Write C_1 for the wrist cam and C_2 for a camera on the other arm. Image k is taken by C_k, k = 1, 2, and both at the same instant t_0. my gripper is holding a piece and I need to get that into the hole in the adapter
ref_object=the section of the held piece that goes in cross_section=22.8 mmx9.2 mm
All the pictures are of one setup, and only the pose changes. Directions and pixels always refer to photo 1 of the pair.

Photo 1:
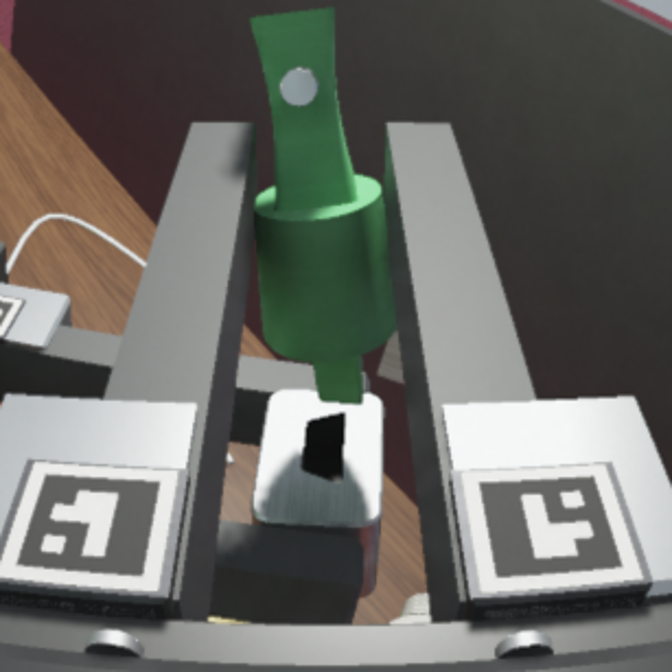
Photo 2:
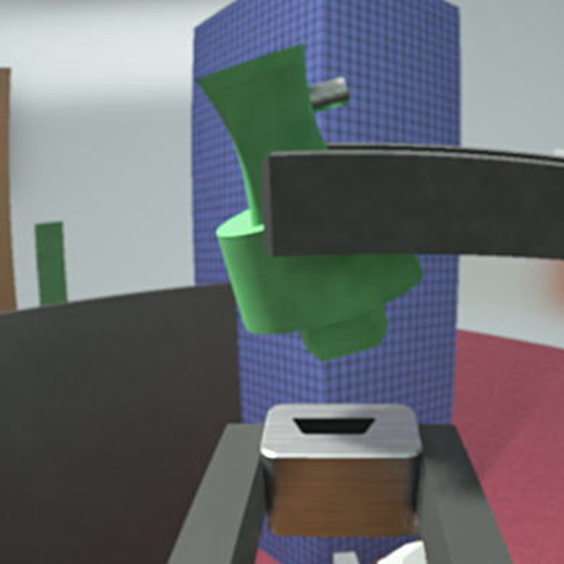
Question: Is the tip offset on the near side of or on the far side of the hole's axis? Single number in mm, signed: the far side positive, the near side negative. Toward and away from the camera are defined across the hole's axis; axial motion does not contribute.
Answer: -4.0
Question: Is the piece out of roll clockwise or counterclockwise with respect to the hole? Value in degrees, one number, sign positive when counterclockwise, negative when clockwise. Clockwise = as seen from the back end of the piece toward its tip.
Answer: 4

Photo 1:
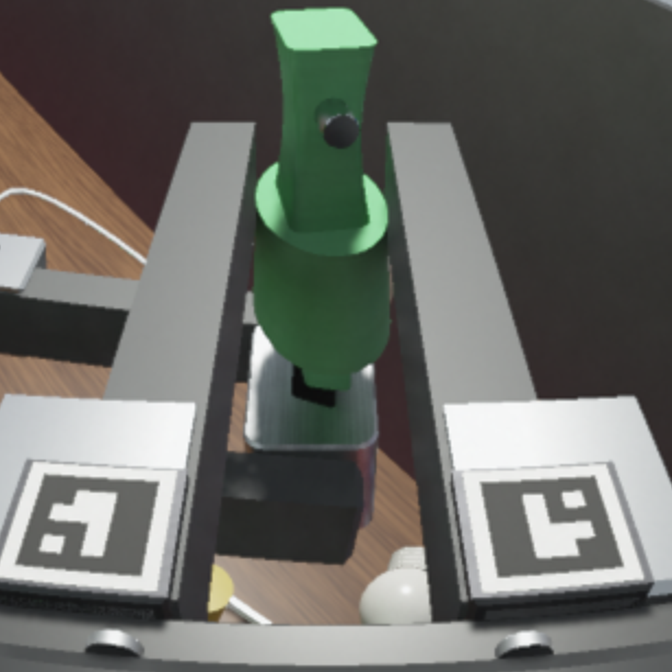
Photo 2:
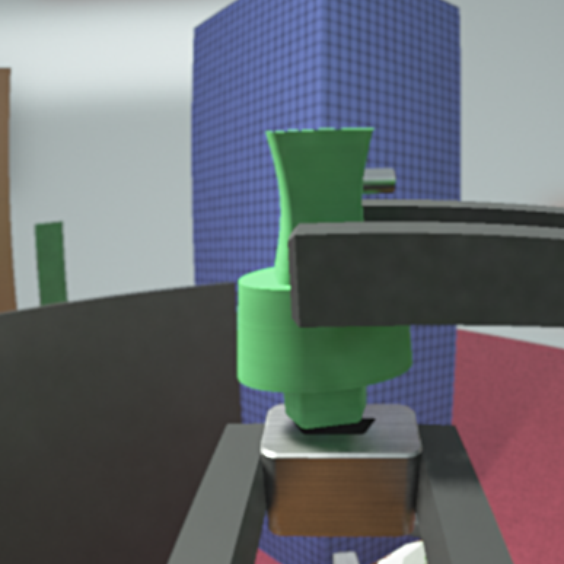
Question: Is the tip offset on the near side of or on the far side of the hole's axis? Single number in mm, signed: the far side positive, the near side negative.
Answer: 1.3
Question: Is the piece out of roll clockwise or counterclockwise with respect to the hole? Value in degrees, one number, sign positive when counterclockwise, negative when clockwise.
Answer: 11

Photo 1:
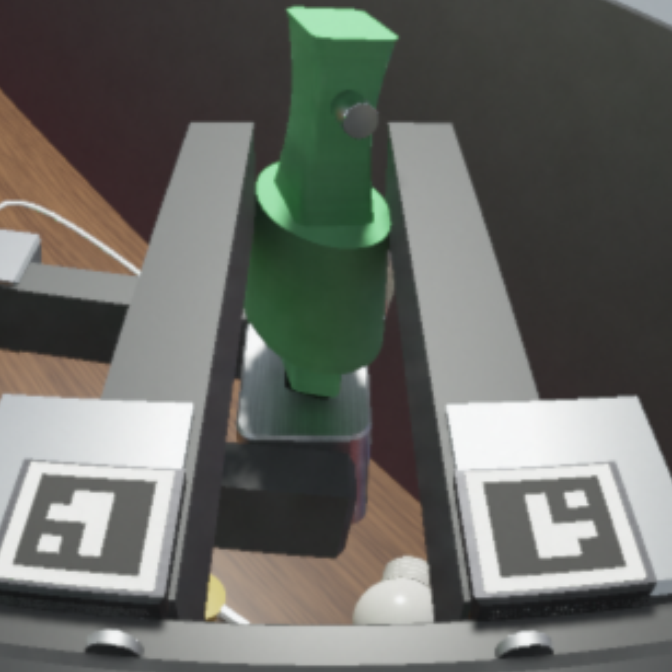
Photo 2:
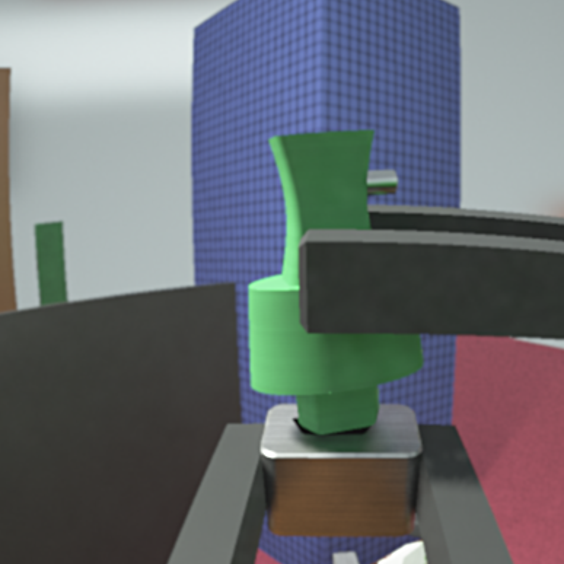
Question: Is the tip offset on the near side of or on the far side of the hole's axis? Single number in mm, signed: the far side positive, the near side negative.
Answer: -2.5
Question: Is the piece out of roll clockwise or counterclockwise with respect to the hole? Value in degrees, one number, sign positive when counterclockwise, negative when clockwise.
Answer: 15

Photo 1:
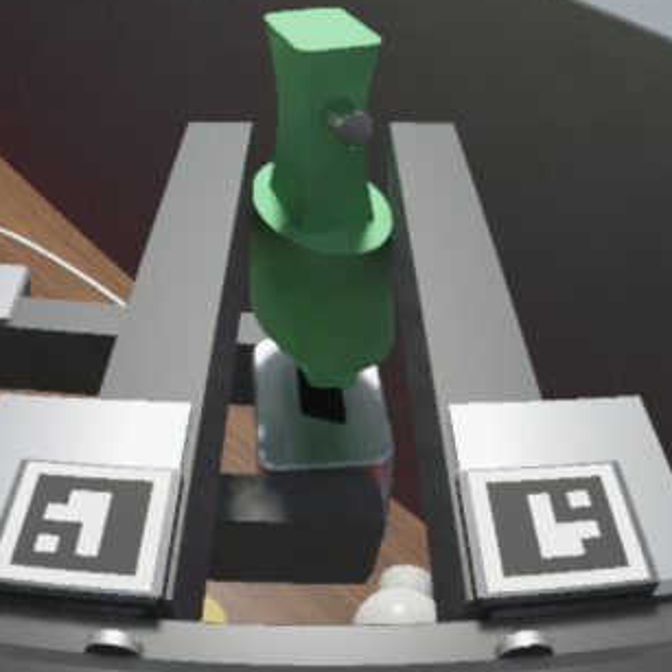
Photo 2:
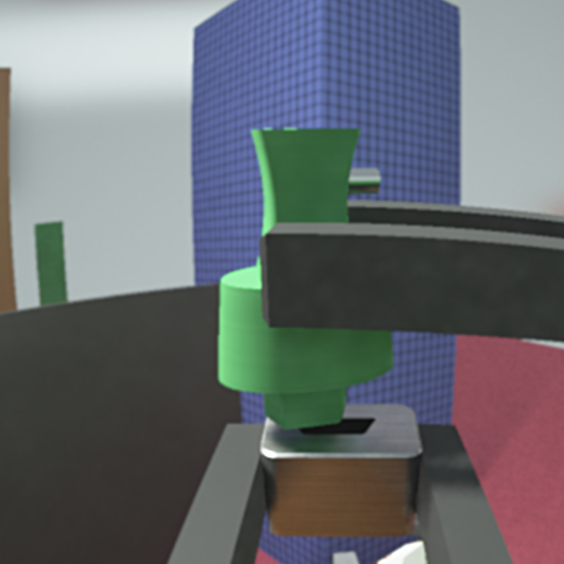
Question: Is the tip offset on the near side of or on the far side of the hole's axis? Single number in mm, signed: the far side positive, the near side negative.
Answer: 6.7
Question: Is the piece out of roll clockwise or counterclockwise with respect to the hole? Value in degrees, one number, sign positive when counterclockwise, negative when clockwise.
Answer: 15

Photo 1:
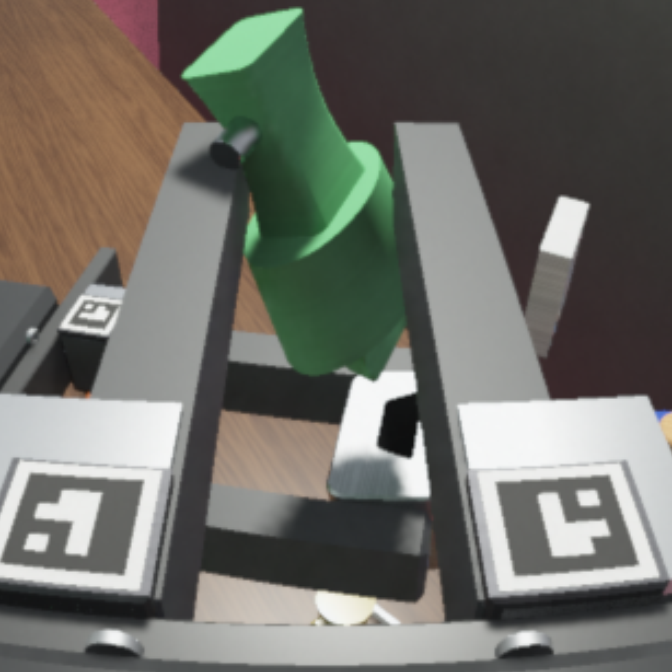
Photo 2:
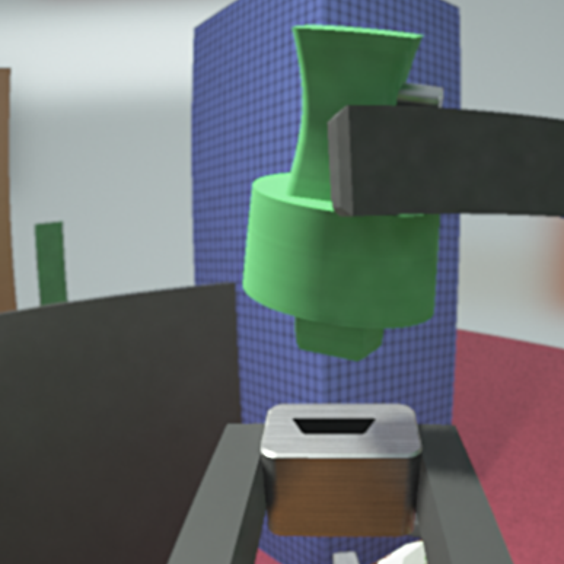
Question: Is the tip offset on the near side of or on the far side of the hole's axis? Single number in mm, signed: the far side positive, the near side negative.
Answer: 0.6
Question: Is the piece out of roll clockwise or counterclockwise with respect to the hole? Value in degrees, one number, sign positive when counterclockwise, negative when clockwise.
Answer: -15

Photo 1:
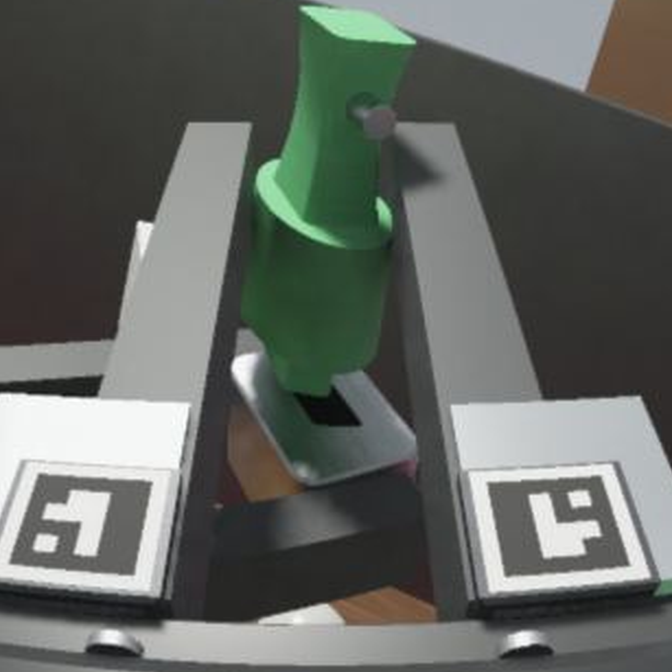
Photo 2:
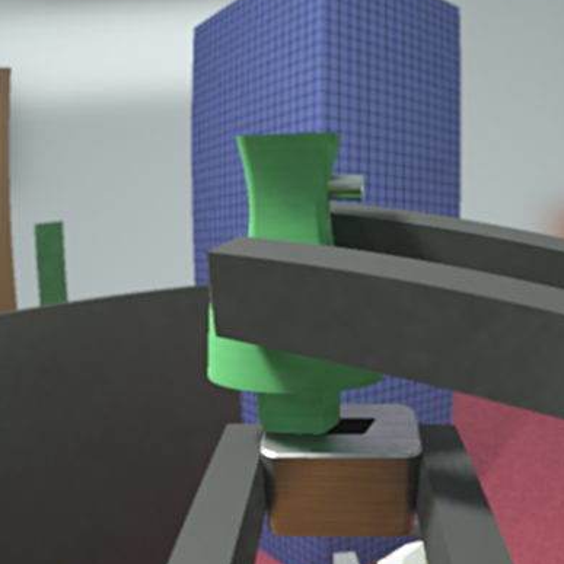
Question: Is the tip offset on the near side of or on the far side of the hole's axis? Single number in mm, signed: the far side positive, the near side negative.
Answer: 8.3
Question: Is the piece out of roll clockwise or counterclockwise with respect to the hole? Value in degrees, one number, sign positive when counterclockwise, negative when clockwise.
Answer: -6
